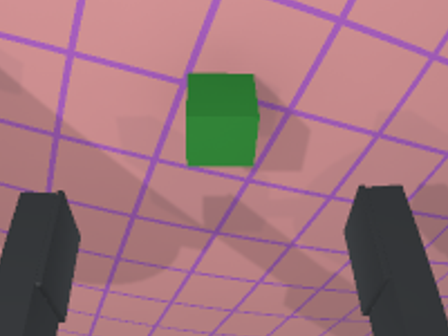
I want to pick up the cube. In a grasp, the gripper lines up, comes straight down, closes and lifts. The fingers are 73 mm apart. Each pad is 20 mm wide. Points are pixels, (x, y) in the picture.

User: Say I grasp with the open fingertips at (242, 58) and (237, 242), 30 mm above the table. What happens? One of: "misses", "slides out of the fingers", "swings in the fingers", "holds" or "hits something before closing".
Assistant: misses
